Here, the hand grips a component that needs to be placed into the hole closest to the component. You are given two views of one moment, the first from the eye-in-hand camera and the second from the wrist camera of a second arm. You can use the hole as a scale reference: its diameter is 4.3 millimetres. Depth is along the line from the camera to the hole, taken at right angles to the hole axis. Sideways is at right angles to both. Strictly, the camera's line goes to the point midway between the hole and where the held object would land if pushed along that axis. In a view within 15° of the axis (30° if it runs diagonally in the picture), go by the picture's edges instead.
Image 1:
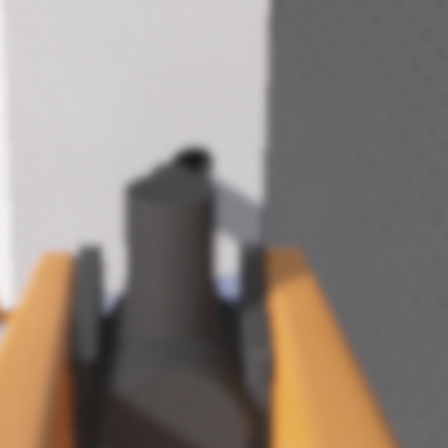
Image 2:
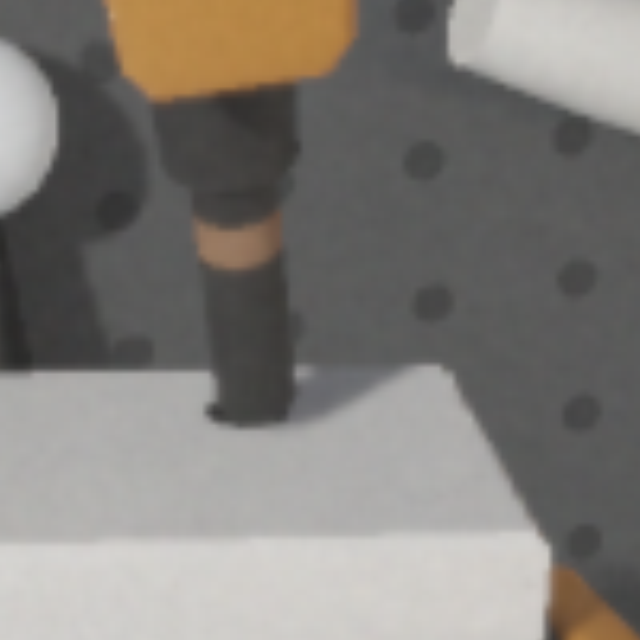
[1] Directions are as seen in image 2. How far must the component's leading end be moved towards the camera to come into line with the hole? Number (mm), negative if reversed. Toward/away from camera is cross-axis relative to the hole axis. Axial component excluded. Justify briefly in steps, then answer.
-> Image 2: leading end at [256, 398], hole at [245, 413]
Image 1: leading end at [169, 182], hole at [190, 167]
Let g be the gap along the axis, d the offset away from image 2's camera, and s the offset to the right in image 2
s ≈ 0.5 mm
In image 2 it looks 0.8 mm out along the axis: 0.93 g + 0.36 d = 0.8
In image 1 it looks -2.2 mm across the axis (right is positive): 0.82 d - 0.58 s = -2.2
Solving: g = 1.8 mm, d = -2.3 mm
So: -2.3
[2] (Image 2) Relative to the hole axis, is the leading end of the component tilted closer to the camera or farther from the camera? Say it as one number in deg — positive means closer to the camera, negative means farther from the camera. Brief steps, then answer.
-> If it were straight, the component would be seen about 69° from end-on
It's seen about 53° from end-on
Its tail end leans 69 - 53 = 16° closer to the camera, so its leading end points farther from the camera
So: -16
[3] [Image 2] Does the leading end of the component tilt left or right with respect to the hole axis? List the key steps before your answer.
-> Leading end at [256, 398]
10 mm back along its center line: [238, 232]
If it were straight, that would be at [262, 205]
The difference has a component of 23.2 px left
At about 20.67 px/mm, that's 23.2 / 20.67 = 1.1 mm
Its tail end leans asin(1.1 / 10) = 6° that way, so its leading end points right
So: Right
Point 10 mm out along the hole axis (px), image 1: [226, 227]
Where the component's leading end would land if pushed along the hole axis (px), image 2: [255, 429]
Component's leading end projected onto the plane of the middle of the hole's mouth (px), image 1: [164, 172]
